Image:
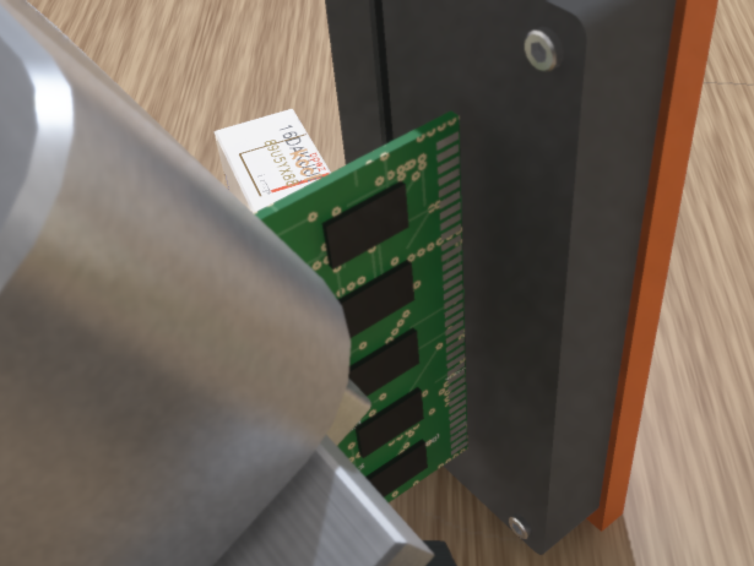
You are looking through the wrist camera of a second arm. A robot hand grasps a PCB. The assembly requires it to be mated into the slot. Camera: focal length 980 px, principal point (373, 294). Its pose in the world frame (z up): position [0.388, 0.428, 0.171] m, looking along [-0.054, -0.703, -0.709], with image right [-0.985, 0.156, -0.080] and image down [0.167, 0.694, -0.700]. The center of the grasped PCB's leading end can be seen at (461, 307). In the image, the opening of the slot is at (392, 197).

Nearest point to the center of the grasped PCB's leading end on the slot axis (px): (381, 203)

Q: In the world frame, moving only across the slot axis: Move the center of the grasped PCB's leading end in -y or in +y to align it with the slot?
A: -y

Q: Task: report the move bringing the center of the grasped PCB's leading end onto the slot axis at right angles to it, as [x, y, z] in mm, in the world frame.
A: [9.3, -16.2, 9.7]
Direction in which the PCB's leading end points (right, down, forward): [0.80, -0.47, 0.37]

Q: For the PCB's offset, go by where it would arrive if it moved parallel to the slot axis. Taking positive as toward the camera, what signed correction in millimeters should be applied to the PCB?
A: -4.6 mm

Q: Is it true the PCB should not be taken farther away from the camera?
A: No

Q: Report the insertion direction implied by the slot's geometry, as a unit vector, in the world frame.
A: [-0.87, -0.50, 0.00]

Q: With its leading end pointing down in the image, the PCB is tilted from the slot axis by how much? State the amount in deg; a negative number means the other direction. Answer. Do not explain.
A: 1.7

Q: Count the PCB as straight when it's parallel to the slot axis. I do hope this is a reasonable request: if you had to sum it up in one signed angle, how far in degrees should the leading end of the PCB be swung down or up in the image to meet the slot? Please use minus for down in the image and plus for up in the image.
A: +1.7°
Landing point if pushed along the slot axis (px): (472, 300)

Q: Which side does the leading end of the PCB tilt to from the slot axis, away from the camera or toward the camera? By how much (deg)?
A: Toward, 1.8°

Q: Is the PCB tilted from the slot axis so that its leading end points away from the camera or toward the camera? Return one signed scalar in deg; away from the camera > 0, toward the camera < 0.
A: -1.8
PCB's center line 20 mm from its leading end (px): (357, 371)

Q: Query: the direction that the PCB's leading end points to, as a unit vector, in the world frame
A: [-0.89, -0.46, 0.00]
